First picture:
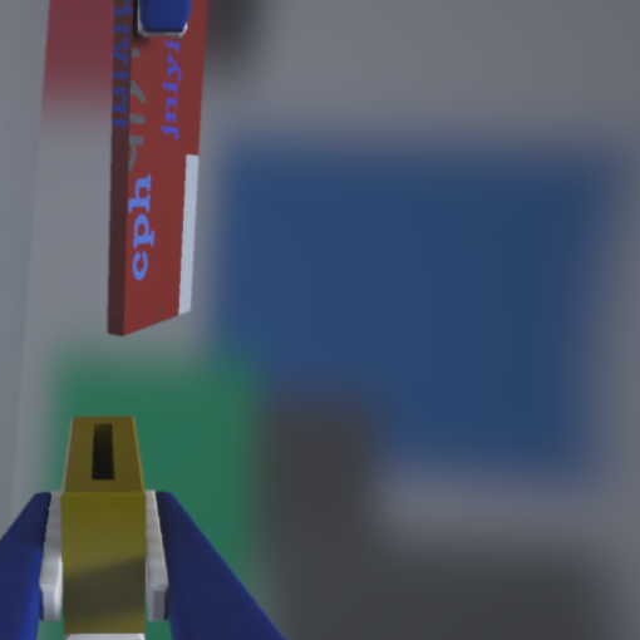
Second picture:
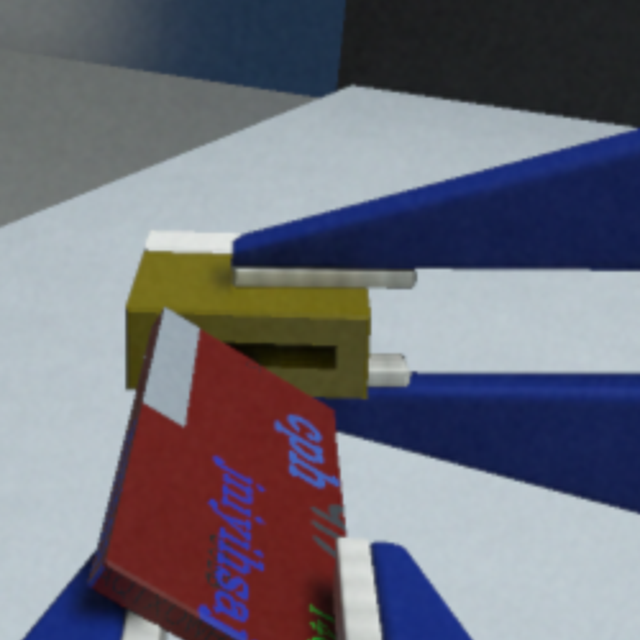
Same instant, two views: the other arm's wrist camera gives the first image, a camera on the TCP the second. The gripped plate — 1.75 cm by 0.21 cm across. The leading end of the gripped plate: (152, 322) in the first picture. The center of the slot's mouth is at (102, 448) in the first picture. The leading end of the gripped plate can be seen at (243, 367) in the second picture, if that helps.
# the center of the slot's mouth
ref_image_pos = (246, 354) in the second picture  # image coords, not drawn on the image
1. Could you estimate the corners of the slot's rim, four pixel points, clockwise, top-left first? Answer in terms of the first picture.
(93, 423), (112, 423), (114, 479), (91, 480)
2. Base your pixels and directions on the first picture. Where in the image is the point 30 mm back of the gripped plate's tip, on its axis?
(162, 52)
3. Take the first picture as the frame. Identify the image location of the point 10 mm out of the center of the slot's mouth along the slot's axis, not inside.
(102, 372)
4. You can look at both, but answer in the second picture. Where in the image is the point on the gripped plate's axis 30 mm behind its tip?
(233, 550)
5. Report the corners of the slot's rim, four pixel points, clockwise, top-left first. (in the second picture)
(157, 339), (337, 345), (336, 369), (157, 363)
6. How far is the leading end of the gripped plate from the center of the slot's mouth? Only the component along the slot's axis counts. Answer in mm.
16 mm
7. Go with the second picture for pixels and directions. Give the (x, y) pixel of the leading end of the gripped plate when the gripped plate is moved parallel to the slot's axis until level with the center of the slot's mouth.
(250, 299)
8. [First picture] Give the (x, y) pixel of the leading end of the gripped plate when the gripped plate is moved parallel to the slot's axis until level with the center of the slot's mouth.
(150, 448)
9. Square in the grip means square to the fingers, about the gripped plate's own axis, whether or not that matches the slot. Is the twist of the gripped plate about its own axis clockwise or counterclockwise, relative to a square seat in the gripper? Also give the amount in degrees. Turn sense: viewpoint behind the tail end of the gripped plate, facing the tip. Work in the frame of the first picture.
clockwise, 32°
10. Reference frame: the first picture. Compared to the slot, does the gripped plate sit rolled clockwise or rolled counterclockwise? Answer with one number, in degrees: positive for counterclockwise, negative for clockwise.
-32
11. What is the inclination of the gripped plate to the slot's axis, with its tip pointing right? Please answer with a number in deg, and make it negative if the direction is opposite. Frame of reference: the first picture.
-2
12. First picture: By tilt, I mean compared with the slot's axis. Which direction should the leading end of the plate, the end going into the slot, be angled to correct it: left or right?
right
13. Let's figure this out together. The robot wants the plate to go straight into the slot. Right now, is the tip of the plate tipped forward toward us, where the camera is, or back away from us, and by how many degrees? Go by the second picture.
Back away from us, 2 degrees.
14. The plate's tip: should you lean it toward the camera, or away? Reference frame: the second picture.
toward
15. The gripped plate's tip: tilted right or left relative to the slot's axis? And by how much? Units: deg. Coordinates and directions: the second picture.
left, 1°
